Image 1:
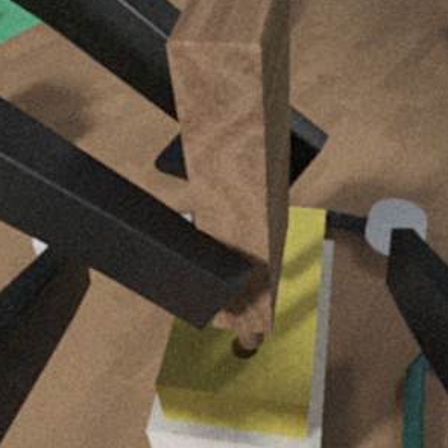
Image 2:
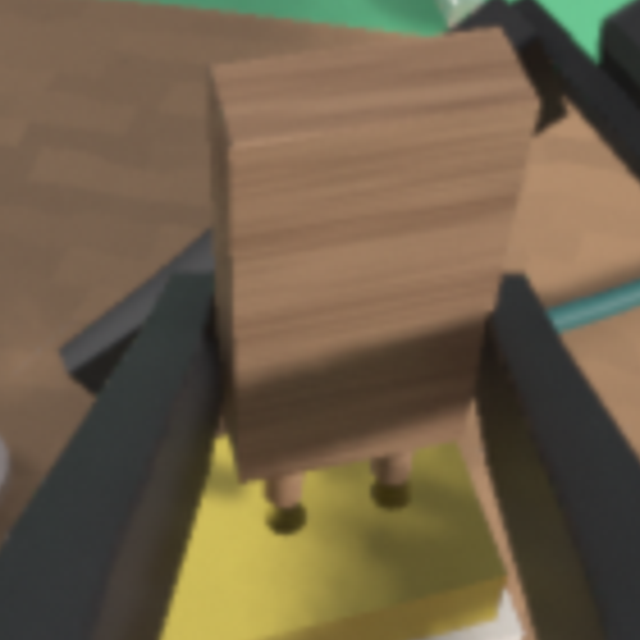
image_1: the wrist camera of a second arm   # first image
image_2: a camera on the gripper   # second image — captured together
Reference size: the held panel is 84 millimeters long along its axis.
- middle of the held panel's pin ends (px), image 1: (256, 309)
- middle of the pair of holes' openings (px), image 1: (249, 317)
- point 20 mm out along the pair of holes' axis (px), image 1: (248, 267)
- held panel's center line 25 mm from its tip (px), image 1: (252, 244)
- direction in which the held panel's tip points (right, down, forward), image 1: [0.06, 0.70, 0.71]
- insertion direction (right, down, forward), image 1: [0.03, 0.72, 0.69]
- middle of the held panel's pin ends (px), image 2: (336, 480)
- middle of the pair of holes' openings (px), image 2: (339, 504)
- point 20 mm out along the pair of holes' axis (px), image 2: (340, 437)
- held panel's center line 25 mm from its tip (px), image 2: (344, 393)
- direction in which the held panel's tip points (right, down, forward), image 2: [-0.05, 0.66, 0.75]
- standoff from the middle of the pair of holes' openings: 4.2 mm
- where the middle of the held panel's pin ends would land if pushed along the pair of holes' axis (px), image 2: (336, 494)
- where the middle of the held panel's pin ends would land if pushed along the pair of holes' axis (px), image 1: (257, 318)

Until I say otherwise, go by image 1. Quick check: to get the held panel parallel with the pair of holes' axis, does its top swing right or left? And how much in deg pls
2° right

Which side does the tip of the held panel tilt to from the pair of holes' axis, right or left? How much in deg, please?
2° right

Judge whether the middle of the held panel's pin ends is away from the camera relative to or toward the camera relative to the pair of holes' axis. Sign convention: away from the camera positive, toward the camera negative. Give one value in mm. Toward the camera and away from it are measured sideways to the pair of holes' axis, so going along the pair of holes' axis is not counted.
-0.4

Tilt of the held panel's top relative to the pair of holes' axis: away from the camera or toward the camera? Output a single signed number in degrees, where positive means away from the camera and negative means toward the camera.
-2

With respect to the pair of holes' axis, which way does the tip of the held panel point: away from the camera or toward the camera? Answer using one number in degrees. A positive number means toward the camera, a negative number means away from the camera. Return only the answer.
-2

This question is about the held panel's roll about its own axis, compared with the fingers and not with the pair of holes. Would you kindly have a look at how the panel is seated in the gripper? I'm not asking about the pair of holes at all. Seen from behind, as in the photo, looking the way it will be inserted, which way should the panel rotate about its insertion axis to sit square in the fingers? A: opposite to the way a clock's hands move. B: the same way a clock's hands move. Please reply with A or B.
B

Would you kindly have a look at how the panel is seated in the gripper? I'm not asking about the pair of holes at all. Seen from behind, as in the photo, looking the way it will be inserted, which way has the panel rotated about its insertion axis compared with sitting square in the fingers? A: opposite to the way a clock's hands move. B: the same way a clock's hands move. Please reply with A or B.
A
